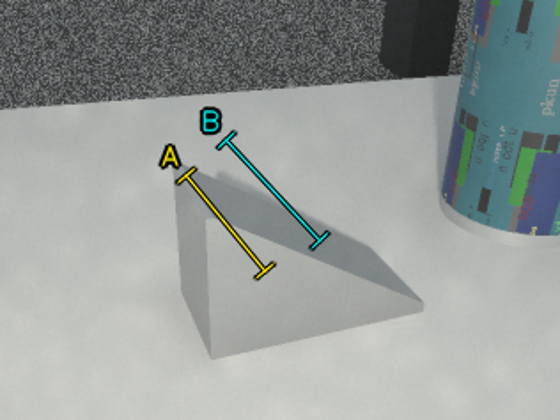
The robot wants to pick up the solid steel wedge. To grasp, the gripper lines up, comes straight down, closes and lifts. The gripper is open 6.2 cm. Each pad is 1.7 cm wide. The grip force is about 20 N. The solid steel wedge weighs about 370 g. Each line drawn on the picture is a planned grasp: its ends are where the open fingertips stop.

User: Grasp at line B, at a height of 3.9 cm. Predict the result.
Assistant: The fingers miss it, and close on air.
